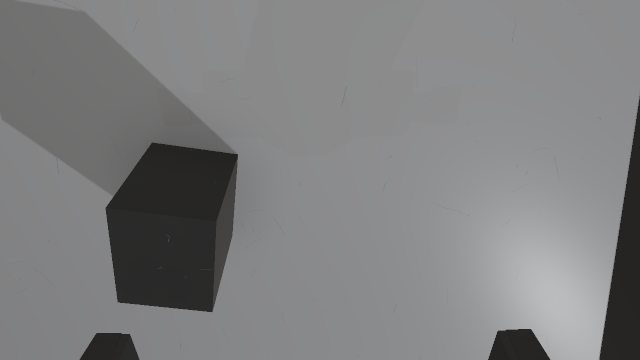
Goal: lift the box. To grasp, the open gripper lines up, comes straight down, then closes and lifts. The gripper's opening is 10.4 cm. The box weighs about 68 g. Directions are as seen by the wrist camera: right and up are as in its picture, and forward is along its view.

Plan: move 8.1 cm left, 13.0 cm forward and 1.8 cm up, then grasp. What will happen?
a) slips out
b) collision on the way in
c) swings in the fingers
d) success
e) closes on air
d
